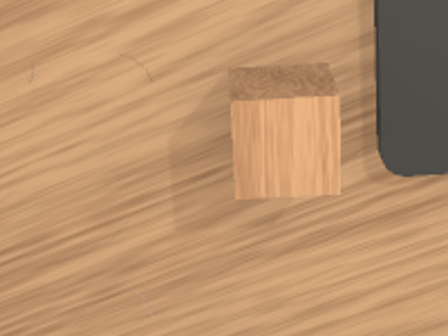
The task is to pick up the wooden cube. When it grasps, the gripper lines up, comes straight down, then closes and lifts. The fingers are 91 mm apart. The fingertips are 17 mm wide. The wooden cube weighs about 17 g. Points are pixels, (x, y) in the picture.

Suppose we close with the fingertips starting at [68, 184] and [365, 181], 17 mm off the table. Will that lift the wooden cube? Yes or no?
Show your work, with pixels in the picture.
Way in: clear.
The fingers overlap it by 14 mm from their tips.
Width at the pads: 31 mm
Once gripped, the pads press on it about 5° from head-on.
Weight: about 17 g
Center of mass: [282, 129], 14 mm horizontally from the middle of where it's gripped
The pads can hold that.
Answer: Yes
